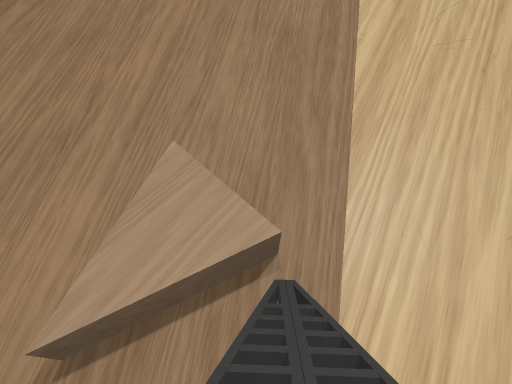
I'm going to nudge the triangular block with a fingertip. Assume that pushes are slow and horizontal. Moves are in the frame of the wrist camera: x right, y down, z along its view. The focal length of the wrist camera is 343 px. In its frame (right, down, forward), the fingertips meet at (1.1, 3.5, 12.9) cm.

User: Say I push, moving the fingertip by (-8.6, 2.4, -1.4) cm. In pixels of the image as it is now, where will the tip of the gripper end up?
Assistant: (30, 368)

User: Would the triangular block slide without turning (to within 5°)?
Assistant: Yes
